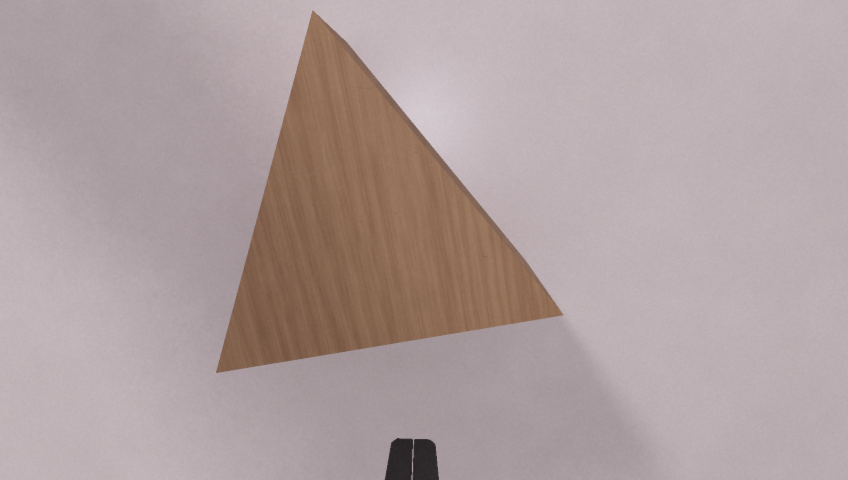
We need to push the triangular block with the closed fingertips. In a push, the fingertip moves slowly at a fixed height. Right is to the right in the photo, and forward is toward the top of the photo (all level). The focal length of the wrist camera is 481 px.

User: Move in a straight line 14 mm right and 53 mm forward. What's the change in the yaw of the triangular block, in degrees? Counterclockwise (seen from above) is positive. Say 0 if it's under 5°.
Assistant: 32
